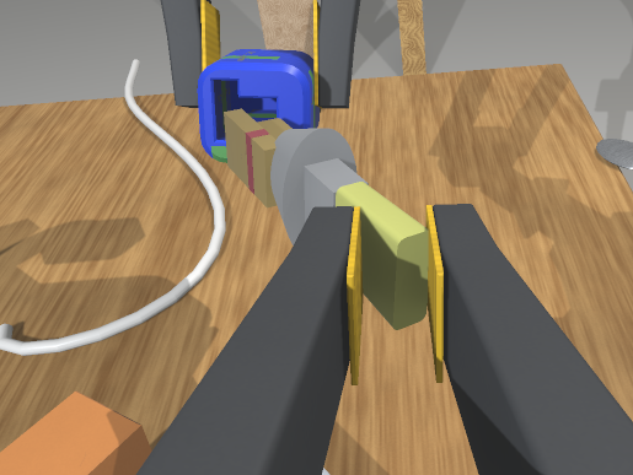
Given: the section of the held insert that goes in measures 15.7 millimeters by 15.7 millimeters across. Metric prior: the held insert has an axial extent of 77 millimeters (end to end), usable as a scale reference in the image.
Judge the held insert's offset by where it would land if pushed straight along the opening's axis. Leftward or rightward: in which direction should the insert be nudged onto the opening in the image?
Leftward
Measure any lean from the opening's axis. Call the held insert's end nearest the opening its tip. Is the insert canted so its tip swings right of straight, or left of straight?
Left
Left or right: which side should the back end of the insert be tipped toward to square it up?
Left
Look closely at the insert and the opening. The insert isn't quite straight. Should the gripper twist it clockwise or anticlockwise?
clockwise
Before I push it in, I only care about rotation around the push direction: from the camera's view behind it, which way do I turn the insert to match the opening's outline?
Clockwise
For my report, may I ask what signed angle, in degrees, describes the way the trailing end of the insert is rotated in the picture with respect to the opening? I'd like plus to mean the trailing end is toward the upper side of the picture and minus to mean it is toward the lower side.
-11.9°
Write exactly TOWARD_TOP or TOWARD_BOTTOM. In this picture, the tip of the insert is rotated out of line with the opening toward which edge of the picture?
TOWARD_TOP
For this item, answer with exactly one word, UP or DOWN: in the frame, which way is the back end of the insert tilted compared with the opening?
DOWN
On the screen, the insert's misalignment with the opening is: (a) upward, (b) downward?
(b) downward
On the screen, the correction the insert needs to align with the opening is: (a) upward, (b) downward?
(a) upward
